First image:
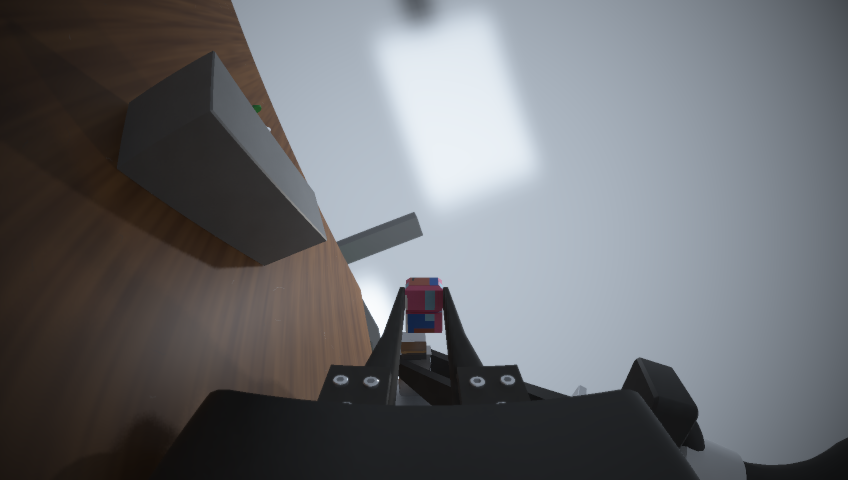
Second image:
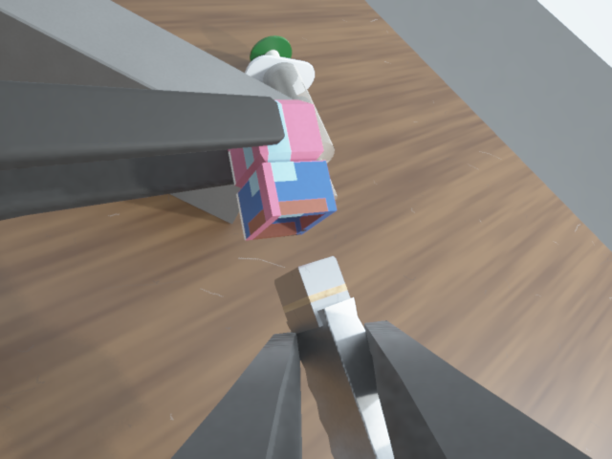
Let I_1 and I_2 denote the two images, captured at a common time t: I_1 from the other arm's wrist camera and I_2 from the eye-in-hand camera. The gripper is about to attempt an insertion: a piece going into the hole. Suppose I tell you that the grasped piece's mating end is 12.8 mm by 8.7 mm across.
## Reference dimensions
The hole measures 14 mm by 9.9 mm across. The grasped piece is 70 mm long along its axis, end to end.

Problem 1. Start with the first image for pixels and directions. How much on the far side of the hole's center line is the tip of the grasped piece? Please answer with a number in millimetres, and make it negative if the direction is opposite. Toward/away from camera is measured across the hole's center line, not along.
4
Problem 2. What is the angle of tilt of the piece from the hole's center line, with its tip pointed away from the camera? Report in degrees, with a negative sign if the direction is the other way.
-9
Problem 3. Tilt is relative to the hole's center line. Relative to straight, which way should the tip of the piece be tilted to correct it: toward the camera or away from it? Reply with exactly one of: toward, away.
away
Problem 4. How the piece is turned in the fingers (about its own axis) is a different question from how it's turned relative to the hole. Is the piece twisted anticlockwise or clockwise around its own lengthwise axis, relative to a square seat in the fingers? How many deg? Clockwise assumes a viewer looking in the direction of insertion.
29° clockwise
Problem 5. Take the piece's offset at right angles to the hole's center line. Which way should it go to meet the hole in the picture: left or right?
Right
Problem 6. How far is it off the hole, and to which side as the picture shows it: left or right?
5 mm to the left
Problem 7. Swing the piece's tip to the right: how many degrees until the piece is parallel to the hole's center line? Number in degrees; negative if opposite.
0
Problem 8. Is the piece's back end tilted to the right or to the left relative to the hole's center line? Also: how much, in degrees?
0°
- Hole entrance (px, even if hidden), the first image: (424, 326)
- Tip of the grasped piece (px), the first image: (413, 336)
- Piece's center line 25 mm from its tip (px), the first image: (414, 371)
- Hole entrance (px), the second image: (288, 226)
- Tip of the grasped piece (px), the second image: (303, 268)
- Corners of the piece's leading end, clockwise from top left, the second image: (274, 279), (298, 266), (333, 256), (307, 269)
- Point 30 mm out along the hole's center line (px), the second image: (319, 379)
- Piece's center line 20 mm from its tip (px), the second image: (335, 361)
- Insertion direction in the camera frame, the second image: [-0.20, -0.96, 0.19]
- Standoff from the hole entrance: 8 mm
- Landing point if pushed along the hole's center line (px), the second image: (295, 231)
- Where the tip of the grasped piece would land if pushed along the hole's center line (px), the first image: (413, 323)
